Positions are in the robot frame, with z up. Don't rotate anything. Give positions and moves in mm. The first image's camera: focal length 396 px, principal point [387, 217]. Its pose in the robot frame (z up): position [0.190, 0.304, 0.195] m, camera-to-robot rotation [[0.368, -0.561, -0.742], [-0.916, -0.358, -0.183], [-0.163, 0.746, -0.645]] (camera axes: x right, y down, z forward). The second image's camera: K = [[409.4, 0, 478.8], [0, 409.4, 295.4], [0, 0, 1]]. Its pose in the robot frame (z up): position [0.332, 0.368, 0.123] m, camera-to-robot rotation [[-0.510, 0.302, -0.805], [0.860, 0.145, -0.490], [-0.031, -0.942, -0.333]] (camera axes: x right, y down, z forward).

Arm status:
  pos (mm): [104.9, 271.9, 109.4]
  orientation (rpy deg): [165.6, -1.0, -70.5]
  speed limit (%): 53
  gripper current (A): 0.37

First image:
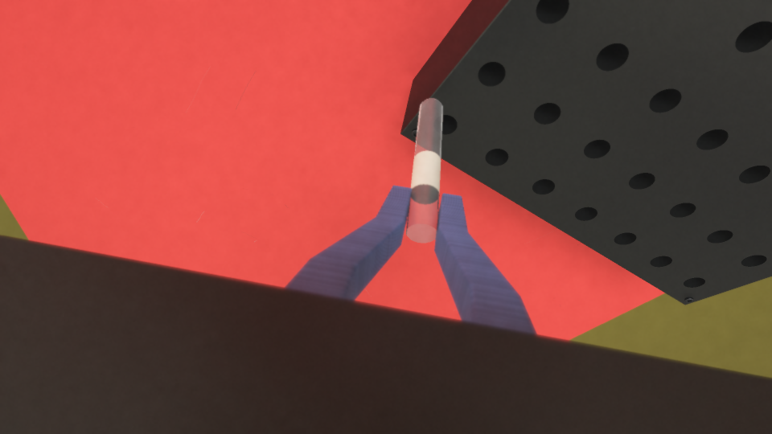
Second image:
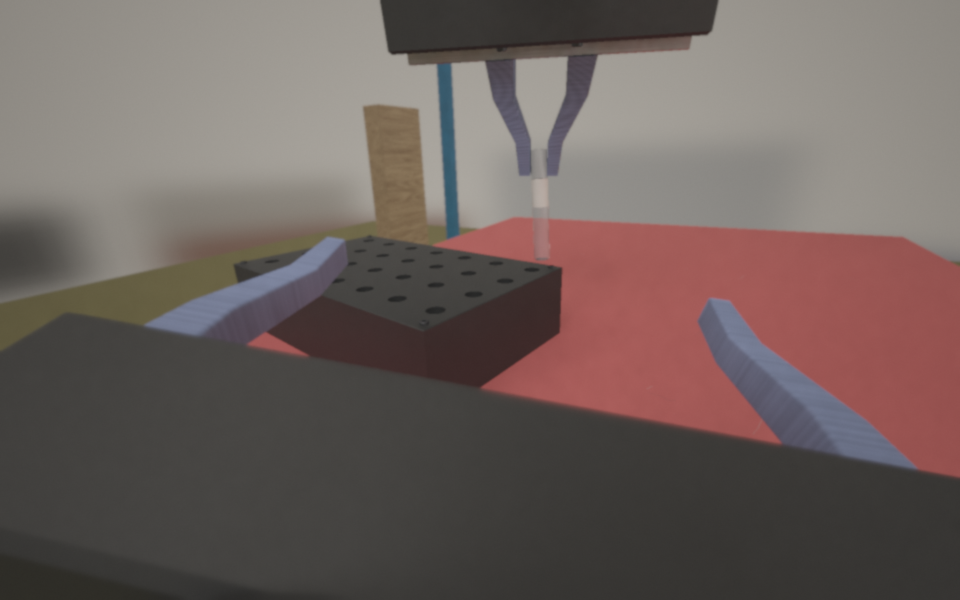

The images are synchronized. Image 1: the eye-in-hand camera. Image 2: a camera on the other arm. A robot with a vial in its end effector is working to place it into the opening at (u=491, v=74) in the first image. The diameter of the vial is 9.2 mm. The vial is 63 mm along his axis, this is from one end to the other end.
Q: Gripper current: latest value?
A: 0.37 A

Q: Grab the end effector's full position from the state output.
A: [104.9, 271.9, 109.4]

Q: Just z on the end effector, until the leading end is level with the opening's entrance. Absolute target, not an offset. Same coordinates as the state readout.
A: [104.9, 271.9, 98.1]

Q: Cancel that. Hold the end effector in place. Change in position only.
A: [0.0, 0.0, 0.0]
